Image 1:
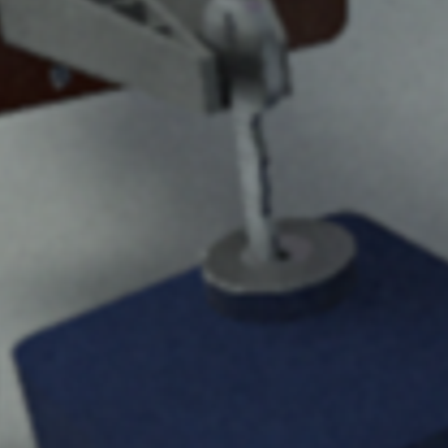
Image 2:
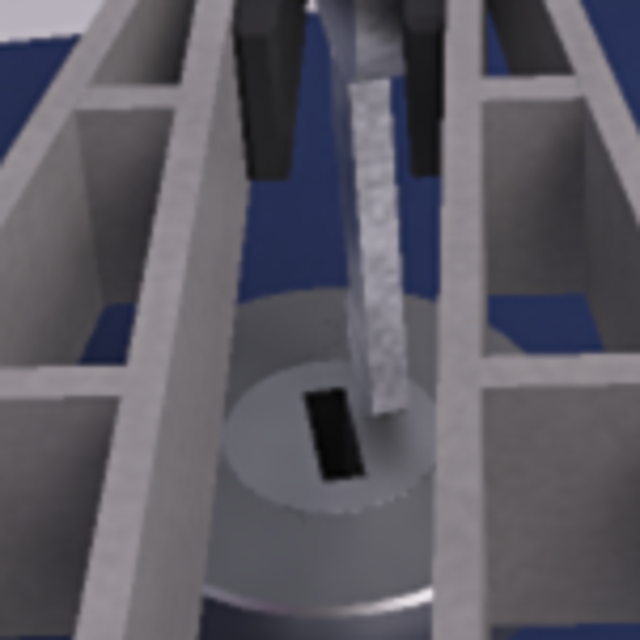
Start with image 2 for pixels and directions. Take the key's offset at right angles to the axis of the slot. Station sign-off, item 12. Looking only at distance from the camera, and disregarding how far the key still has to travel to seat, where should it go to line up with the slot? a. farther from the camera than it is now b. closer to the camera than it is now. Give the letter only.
b
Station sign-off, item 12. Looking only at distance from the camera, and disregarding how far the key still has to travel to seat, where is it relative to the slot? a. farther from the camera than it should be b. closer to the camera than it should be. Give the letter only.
a
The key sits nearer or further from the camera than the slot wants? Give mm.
Further, 2 mm.
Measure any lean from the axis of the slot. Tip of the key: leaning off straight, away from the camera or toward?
Away
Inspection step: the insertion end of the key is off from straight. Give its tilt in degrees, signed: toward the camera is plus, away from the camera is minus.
-3°
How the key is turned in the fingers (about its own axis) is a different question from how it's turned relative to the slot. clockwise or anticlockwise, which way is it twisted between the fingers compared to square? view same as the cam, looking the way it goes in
anticlockwise
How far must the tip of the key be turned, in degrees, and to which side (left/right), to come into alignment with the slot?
3 degrees, left
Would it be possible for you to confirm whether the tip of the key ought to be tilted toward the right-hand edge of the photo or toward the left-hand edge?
It ought to be tilted toward the left-hand edge.
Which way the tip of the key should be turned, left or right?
It should be turned to the left.
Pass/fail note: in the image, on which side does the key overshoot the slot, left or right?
Right
